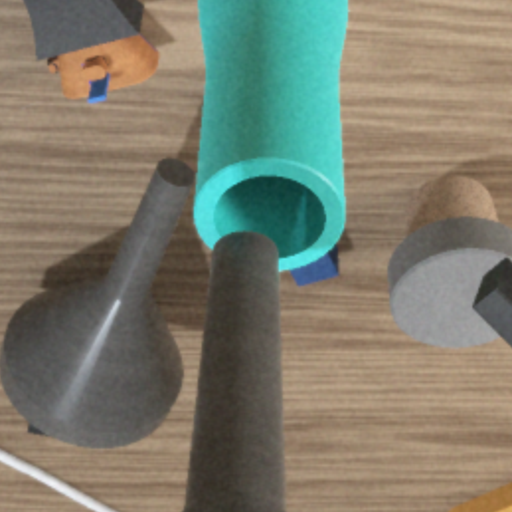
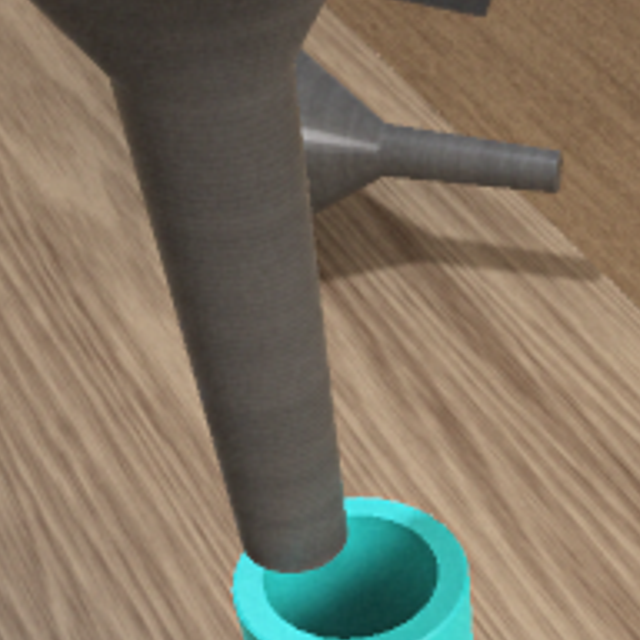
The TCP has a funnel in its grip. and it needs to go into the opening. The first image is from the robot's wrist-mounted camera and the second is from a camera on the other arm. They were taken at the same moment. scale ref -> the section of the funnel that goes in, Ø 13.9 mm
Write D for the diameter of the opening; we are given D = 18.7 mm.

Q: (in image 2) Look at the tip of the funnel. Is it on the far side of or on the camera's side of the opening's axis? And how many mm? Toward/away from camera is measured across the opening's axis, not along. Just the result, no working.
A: Far side, 2.5 mm

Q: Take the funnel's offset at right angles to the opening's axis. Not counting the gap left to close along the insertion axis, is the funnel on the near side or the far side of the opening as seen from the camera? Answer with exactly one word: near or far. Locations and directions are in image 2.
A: far

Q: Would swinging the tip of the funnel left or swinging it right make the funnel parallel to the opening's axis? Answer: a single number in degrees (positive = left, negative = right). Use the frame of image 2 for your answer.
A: 0.0
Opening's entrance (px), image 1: (269, 219)
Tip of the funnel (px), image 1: (245, 255)
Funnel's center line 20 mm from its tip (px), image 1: (241, 347)
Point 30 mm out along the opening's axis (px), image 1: (267, 359)
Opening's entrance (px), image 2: (351, 574)
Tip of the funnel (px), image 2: (295, 535)
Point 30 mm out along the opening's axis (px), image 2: (314, 340)
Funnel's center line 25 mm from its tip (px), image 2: (255, 335)
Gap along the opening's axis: 4.4 mm
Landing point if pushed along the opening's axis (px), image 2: (300, 565)
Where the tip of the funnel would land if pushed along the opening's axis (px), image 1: (246, 236)

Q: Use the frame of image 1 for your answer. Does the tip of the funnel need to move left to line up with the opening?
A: No

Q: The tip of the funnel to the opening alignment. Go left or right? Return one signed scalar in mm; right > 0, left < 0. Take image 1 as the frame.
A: +3.9
